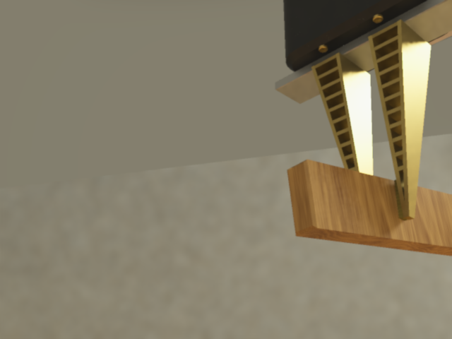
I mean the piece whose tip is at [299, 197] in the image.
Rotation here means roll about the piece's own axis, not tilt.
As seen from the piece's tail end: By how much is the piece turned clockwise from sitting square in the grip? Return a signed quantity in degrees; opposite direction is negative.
2.0

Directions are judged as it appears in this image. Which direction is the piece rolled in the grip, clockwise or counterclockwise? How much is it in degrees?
Counterclockwise, 2.0°
